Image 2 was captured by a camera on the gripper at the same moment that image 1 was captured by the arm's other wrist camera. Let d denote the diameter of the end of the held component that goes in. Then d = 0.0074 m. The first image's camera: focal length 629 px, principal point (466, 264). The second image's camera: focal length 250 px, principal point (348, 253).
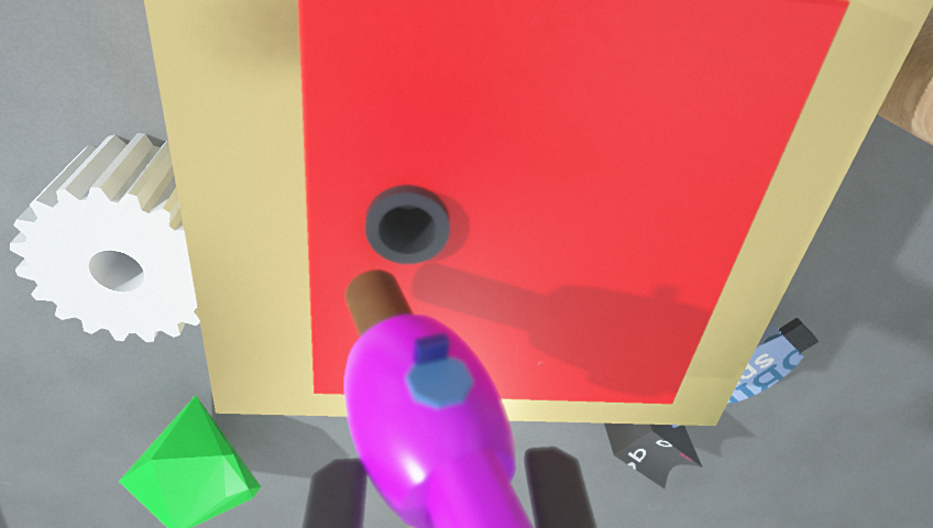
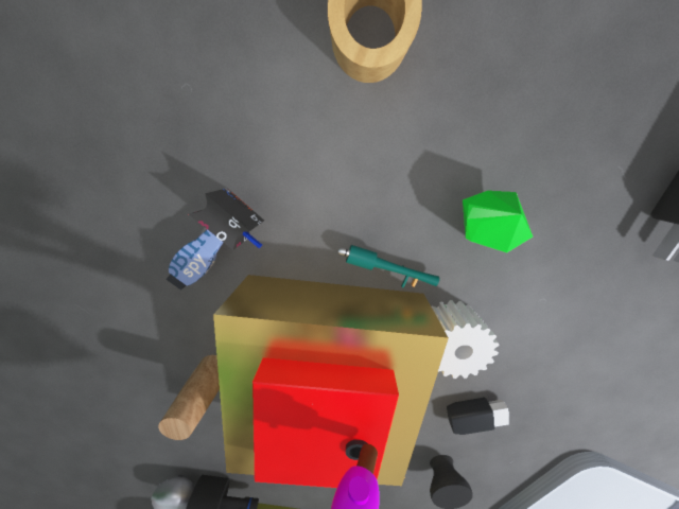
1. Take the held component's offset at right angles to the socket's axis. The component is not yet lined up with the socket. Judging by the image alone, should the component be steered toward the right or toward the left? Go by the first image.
Toward the right
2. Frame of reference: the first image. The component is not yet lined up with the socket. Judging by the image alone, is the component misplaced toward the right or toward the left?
Toward the left
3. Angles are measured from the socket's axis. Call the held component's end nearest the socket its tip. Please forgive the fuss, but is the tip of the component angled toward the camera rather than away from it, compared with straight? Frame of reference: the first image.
Yes
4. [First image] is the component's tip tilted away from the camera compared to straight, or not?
no
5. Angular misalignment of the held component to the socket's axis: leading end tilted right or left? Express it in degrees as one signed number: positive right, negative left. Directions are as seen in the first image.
-20
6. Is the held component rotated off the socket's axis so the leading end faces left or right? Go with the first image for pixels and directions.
Left
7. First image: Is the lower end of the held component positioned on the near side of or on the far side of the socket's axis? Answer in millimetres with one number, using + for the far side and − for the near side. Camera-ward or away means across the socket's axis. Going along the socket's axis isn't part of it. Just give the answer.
7.8
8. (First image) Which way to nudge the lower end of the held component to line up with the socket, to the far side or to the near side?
Near side
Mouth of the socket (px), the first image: (407, 230)
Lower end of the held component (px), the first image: (370, 289)
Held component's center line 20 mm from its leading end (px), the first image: (420, 402)
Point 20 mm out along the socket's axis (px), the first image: (405, 330)
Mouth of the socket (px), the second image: (357, 452)
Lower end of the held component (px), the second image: (369, 450)
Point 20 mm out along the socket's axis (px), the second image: (359, 508)
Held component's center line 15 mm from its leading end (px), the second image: (360, 487)
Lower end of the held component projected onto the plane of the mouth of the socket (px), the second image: (369, 442)
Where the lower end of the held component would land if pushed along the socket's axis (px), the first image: (372, 275)
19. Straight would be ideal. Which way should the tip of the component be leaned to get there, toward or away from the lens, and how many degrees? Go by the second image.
Toward the lens, 7°
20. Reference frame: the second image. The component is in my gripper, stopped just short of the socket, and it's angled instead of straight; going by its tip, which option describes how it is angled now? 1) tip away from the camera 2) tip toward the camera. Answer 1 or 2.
1
